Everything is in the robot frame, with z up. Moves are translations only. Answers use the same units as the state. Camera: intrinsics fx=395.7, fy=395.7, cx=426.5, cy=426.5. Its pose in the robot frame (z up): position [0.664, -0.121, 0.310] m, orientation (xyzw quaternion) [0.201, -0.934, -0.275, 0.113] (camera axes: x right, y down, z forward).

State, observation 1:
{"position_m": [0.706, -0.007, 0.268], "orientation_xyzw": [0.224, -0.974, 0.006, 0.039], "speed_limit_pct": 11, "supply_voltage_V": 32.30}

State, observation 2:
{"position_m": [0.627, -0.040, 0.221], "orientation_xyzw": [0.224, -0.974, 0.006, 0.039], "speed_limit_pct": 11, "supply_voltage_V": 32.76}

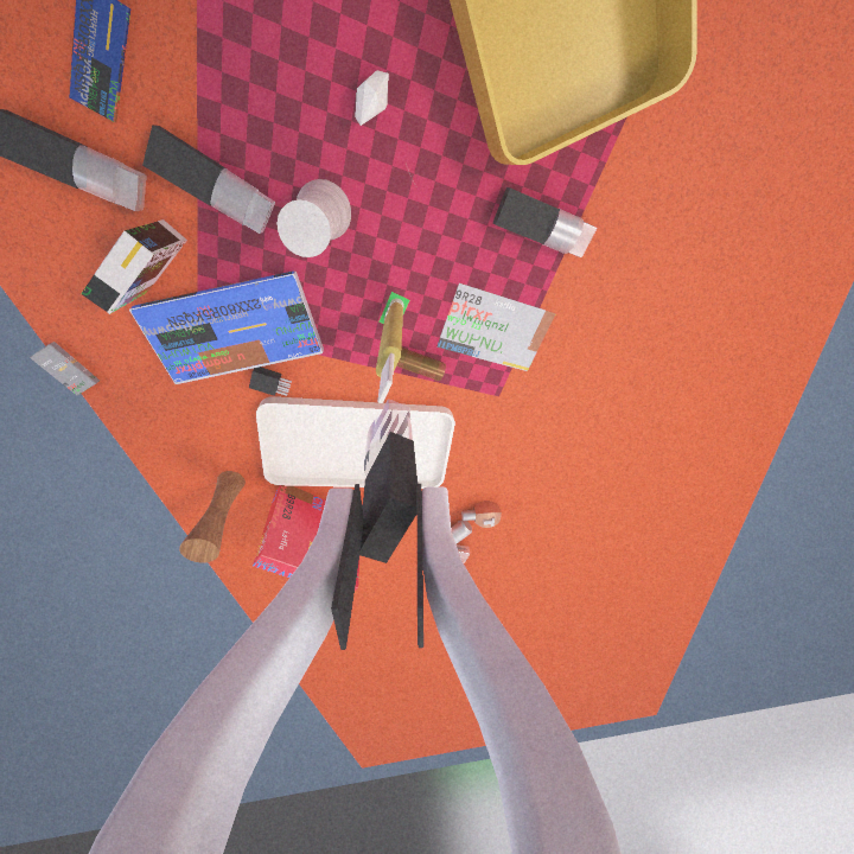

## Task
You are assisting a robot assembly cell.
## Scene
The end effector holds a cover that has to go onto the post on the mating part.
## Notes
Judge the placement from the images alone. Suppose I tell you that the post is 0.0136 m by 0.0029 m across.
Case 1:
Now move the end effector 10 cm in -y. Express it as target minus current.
[0.000, -0.100, 0.000]

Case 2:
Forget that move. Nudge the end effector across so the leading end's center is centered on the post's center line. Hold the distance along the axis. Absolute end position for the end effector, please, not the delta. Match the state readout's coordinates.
[0.631, -0.042, 0.221]
